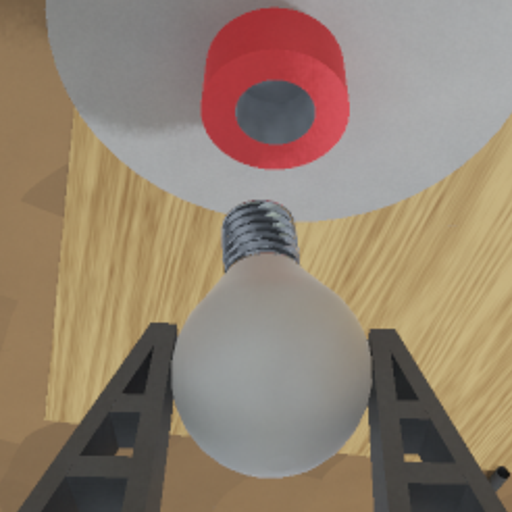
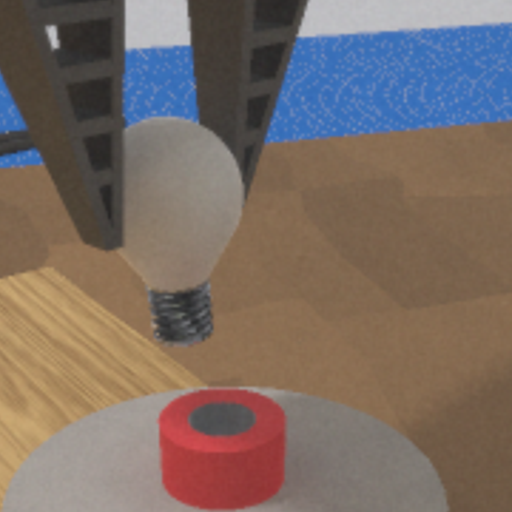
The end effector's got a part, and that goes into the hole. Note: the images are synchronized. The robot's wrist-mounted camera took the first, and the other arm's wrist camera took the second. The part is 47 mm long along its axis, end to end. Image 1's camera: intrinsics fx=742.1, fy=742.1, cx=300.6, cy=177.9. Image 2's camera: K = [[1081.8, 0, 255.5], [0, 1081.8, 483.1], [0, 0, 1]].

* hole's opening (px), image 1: [275, 113]
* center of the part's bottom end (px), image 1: [258, 224]
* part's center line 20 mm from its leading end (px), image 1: [266, 309]
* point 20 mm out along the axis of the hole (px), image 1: [276, 184]
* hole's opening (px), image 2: [222, 418]
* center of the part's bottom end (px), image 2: [183, 332]
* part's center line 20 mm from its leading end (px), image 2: [174, 249]
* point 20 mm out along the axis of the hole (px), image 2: [220, 336]
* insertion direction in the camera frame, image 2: [0.00, 0.83, 0.56]
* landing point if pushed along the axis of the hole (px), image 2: [185, 391]
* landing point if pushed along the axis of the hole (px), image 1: [258, 171]

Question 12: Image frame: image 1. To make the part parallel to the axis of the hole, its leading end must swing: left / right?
right

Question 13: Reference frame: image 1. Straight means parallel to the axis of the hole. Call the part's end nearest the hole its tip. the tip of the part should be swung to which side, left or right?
right

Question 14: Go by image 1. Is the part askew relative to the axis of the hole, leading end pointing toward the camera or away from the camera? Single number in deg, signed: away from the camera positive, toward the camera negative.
0.0

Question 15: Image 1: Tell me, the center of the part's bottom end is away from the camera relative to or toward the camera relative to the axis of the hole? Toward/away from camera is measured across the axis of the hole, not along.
away

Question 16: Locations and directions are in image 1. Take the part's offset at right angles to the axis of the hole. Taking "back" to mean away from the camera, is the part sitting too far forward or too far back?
too far back

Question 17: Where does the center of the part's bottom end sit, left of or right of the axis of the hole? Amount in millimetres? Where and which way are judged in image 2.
8.0 mm left

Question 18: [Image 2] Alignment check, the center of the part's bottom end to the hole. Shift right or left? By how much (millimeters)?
8.0 mm right
